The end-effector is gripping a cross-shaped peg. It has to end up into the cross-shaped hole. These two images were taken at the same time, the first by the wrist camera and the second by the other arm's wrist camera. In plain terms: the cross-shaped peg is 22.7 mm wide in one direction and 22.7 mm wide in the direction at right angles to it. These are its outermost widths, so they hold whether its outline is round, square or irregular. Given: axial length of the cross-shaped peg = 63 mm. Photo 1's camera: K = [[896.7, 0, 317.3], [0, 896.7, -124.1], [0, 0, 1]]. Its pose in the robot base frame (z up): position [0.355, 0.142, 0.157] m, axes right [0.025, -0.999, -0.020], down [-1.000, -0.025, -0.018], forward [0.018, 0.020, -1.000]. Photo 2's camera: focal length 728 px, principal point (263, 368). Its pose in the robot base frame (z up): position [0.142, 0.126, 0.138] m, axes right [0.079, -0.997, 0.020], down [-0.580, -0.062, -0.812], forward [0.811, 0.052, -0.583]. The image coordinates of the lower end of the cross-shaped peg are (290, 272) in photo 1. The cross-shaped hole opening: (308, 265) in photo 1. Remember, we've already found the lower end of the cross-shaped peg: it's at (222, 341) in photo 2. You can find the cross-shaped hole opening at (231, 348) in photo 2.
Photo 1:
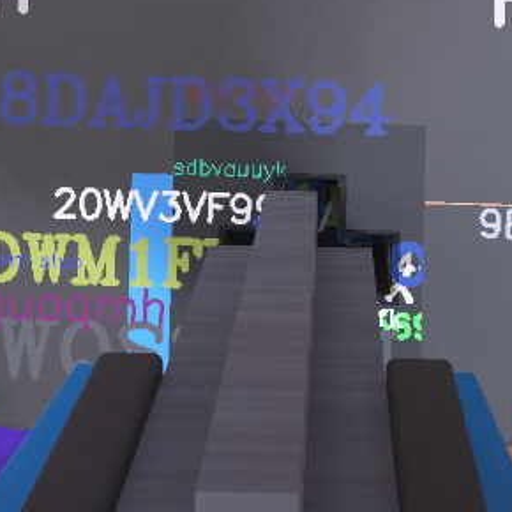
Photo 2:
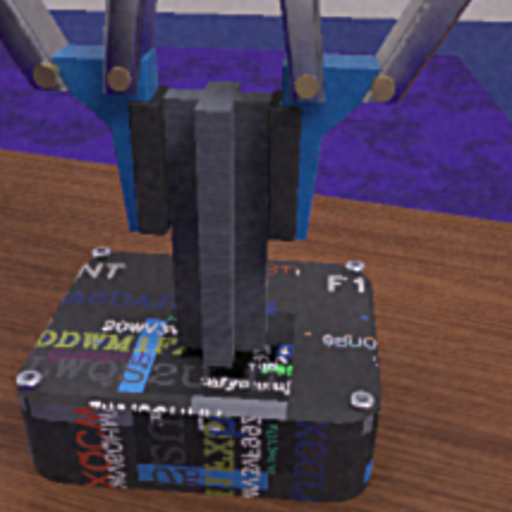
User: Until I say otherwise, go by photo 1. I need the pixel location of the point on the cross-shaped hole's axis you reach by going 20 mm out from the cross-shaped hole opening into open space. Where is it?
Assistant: (303, 334)

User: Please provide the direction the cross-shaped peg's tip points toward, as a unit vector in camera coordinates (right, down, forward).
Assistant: [0.02, 0.02, 1.00]

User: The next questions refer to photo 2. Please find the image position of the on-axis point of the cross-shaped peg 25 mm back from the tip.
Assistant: (221, 256)

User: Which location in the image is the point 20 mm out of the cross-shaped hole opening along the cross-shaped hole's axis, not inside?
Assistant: (231, 282)

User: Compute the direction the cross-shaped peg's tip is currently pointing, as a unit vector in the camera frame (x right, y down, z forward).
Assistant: [-0.02, 0.81, 0.58]

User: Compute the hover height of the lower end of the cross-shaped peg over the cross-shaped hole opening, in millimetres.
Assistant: 2.3

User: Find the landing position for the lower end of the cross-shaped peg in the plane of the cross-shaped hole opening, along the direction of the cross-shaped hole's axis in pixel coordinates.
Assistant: (222, 348)

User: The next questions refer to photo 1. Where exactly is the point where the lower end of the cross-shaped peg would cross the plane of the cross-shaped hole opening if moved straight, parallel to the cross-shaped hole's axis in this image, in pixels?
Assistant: (291, 265)

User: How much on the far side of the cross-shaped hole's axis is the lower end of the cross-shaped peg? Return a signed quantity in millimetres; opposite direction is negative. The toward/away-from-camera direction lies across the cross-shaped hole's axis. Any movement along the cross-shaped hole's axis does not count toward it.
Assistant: 0.3

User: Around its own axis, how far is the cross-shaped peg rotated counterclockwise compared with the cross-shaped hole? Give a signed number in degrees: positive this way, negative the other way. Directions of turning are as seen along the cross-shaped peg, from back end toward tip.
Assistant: 1

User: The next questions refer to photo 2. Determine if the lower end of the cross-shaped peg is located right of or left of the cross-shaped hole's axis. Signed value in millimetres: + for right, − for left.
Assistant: -2.4

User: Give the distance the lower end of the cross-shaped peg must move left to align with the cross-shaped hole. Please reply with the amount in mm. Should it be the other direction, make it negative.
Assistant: -2.4
